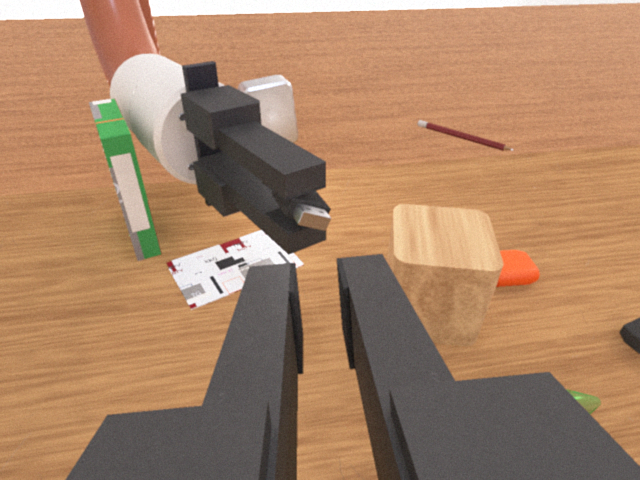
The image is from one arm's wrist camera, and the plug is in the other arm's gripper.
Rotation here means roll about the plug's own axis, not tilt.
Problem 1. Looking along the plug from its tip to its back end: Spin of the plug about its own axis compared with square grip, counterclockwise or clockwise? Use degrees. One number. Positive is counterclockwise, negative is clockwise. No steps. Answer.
-26

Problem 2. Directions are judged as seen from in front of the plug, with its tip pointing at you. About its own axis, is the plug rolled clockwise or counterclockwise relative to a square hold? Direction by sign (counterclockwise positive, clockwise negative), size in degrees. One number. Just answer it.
-26

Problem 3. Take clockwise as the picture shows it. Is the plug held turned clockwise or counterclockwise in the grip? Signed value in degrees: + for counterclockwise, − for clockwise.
-26

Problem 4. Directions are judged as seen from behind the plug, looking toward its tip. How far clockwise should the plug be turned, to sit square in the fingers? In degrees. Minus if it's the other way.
+26

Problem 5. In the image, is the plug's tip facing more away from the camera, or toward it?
Toward
